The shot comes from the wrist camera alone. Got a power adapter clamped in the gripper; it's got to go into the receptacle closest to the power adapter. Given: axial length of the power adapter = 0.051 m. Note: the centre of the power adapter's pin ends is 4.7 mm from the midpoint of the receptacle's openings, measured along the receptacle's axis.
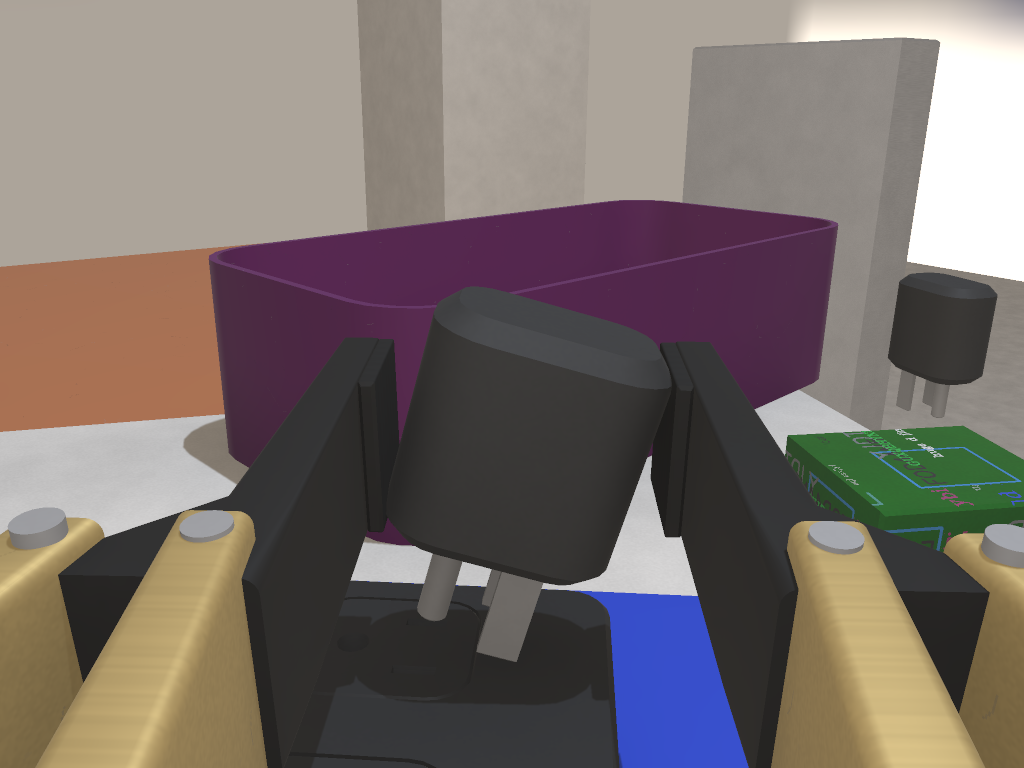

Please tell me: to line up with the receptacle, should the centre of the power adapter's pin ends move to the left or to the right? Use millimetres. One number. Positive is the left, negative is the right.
12.5
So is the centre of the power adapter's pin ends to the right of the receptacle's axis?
Yes
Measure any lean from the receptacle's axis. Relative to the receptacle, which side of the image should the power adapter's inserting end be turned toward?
Right
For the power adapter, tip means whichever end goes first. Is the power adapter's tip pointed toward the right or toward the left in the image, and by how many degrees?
Toward the left, 15°
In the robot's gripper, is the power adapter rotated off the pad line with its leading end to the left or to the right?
Left
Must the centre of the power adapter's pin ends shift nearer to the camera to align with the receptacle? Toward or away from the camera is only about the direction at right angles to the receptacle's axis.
No
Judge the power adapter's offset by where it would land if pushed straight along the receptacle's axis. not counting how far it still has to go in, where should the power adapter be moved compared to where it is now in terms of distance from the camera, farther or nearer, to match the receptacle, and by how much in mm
farther, 2.4 mm
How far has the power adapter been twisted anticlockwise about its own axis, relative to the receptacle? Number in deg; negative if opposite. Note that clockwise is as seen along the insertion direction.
2
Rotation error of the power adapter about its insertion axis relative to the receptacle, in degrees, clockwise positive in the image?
-2
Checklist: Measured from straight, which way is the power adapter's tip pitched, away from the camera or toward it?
The tip is pitched 3° away from the camera.
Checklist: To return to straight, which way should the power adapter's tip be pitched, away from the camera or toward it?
The tip should be pitched 3° toward the camera.
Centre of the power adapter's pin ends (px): [466, 622]
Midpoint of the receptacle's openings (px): [389, 643]
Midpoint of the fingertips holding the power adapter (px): [526, 410]
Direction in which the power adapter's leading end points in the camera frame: [-0.27, 0.91, 0.32]
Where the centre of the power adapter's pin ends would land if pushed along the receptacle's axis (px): [467, 648]
